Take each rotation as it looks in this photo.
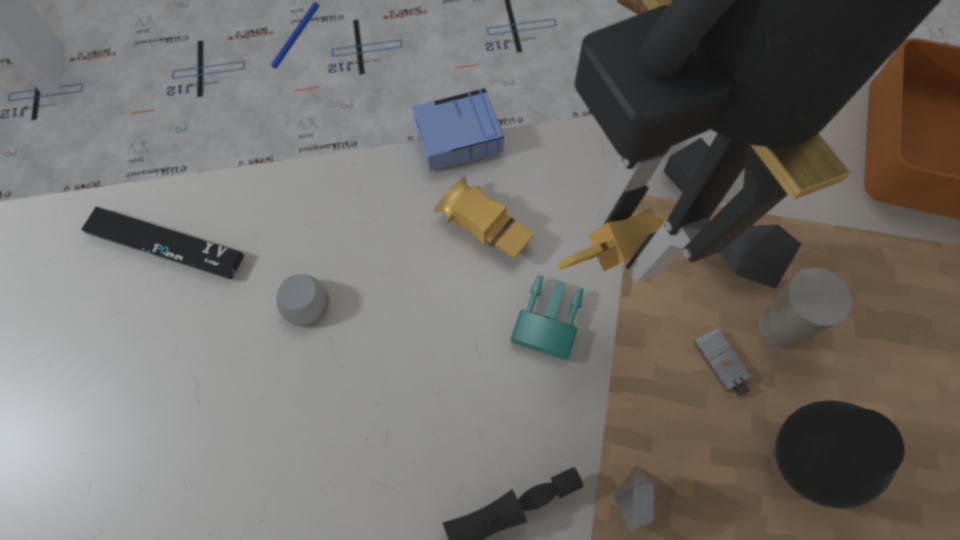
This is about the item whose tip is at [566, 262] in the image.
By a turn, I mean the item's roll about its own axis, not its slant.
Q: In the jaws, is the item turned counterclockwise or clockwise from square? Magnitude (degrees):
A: 15.6° clockwise
